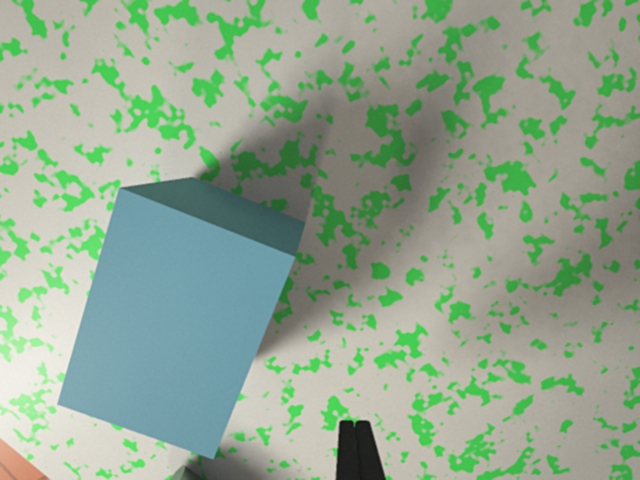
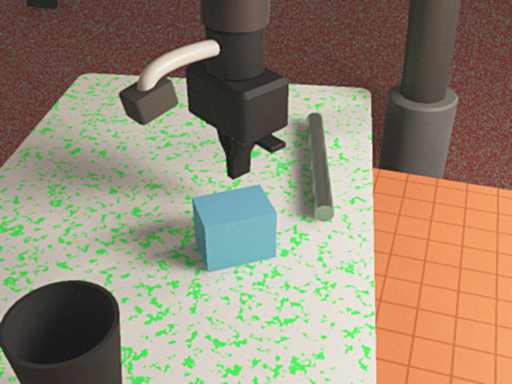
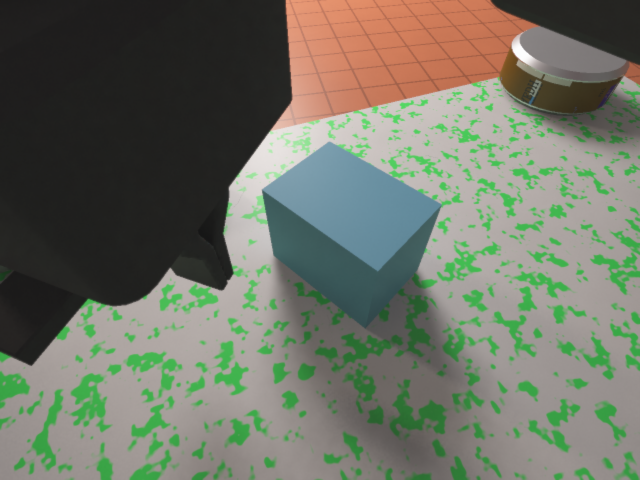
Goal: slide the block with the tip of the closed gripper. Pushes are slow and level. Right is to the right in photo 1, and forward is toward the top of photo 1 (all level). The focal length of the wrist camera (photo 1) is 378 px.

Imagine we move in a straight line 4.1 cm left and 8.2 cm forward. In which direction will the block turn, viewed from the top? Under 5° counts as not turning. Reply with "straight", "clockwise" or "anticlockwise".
anticlockwise
